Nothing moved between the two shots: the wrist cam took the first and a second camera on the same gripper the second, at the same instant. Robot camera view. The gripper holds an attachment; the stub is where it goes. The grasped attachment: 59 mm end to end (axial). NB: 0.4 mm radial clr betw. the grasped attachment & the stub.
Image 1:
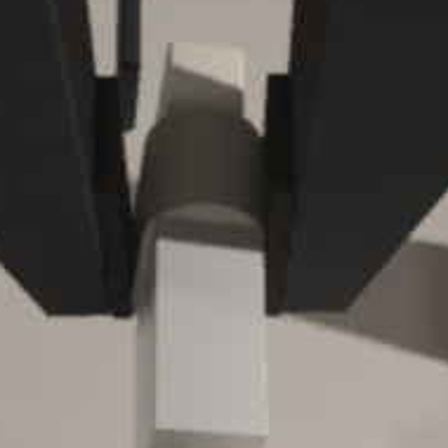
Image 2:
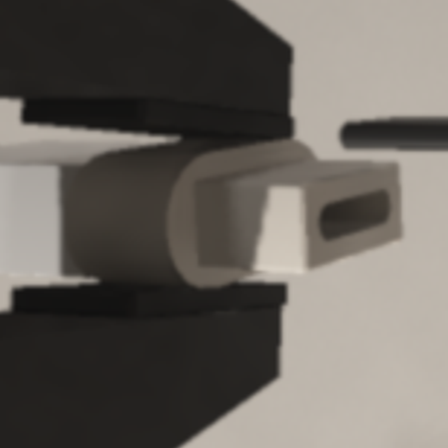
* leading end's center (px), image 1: (194,100)
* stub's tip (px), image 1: (126,102)
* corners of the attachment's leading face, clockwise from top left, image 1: (168,38), (244,48), (217,153), (150,146)
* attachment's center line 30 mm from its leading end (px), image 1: (195,349)
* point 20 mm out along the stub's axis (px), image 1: (123,263)
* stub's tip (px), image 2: (368,132)
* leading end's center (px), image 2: (356,214)
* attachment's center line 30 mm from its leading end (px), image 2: (83,204)
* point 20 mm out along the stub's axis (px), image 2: (182,129)
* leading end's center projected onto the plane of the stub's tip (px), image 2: (359,214)
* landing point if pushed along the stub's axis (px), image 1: (194,97)
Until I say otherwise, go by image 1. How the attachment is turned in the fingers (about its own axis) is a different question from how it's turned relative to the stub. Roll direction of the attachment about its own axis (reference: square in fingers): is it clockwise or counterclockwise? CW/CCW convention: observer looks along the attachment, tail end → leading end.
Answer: clockwise
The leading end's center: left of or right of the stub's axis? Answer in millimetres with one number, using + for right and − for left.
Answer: 7.2
